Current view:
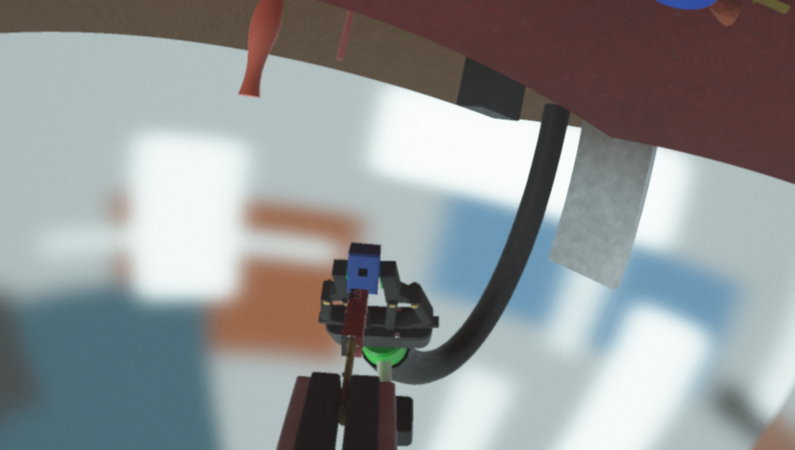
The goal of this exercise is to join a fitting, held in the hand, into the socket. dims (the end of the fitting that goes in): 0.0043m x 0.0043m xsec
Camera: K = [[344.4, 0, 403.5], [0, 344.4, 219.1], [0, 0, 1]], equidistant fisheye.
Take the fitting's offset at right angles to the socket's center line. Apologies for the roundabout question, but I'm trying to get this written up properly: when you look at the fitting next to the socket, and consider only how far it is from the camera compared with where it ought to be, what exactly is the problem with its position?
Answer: It's too close to the camera
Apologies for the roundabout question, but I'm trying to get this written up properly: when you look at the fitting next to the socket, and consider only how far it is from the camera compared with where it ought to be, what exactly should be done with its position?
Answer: Move it farther from the camera
